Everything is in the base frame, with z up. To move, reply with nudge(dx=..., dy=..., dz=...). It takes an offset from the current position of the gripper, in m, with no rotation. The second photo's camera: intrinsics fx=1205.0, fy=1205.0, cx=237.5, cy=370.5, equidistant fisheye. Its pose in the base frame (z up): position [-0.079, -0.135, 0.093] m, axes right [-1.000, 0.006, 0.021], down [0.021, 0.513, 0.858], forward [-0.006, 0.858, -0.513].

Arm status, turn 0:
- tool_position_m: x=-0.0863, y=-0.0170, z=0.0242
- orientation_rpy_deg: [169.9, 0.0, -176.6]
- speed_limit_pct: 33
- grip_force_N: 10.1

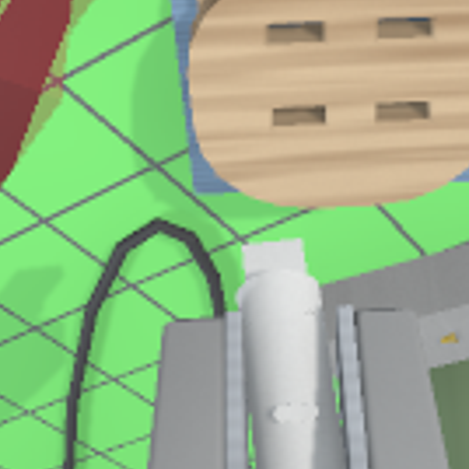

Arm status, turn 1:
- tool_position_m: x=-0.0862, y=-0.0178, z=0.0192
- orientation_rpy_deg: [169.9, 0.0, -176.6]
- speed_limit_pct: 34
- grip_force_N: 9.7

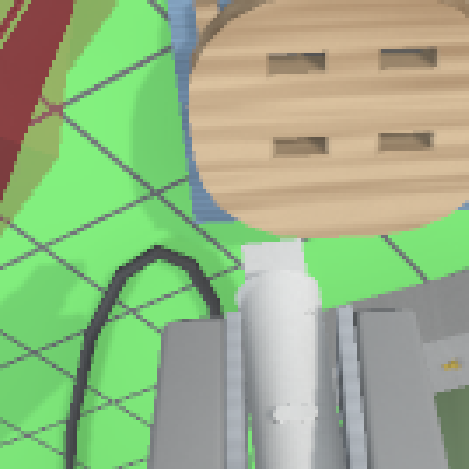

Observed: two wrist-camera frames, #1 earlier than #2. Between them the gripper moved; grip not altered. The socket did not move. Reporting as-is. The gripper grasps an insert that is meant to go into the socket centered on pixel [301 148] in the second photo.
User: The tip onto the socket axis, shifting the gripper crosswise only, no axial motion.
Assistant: nudge(dx=-0.0049, dy=0.0047, dz=0.0008)
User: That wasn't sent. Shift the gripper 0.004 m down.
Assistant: nudge(dx=0.0000, dy=0.0000, dz=-0.0040)
